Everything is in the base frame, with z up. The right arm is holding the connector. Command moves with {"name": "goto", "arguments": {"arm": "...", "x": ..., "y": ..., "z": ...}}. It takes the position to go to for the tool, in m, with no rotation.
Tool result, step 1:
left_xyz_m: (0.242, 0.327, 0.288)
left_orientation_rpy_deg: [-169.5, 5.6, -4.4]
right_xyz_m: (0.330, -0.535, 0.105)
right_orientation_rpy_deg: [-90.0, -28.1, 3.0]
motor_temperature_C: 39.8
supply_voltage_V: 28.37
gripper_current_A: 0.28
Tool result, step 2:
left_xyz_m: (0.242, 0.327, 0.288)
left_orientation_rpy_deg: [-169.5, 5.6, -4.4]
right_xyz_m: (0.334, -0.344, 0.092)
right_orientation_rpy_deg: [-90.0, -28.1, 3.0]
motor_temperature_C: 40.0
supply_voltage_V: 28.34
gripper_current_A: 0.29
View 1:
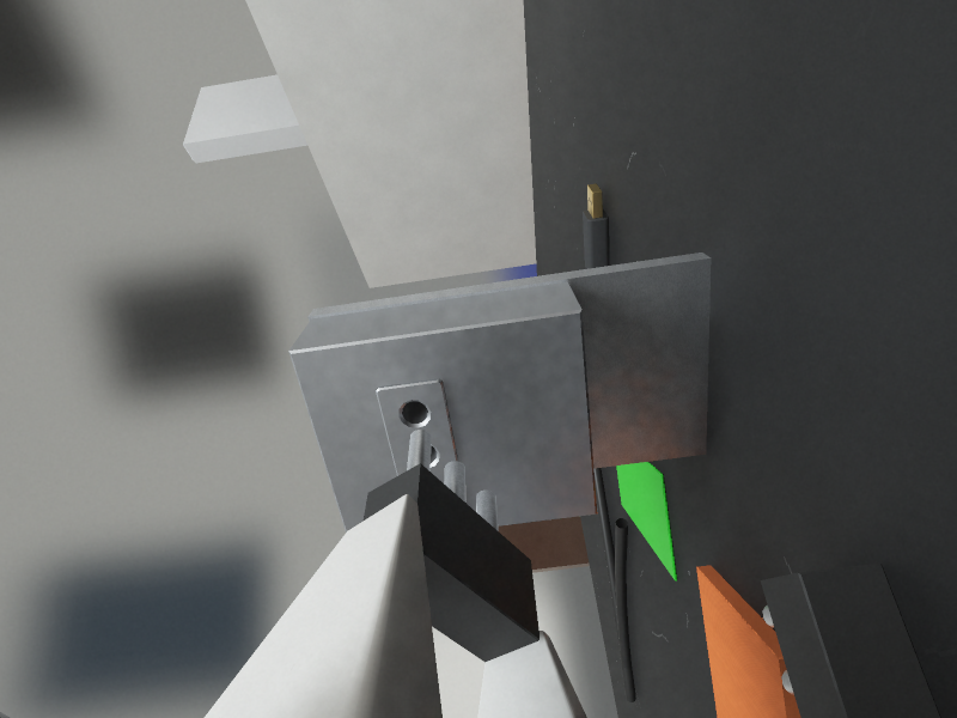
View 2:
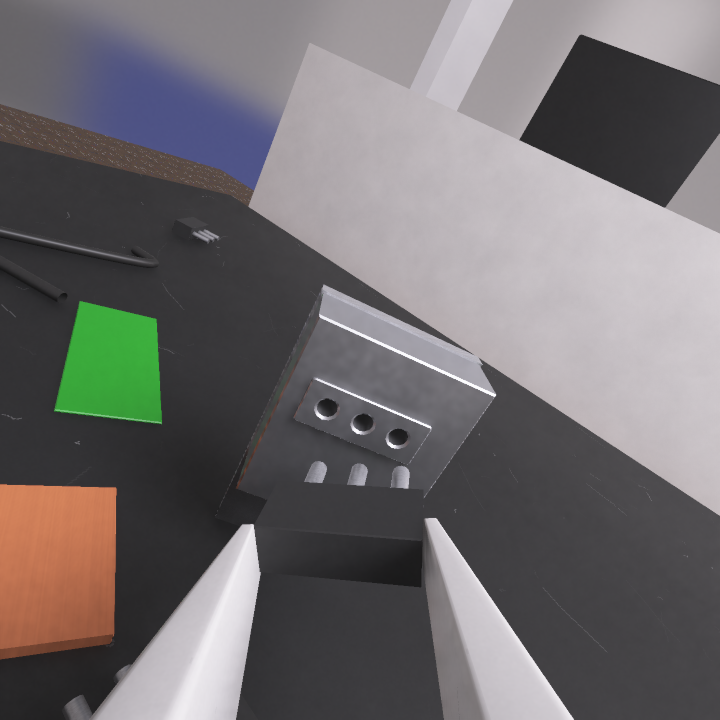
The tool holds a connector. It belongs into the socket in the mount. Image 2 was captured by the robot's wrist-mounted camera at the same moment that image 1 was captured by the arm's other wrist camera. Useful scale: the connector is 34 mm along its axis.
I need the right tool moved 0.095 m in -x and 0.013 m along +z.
{"name": "goto", "arguments": {"arm": "right", "x": 0.239, "y": -0.344, "z": 0.105}}
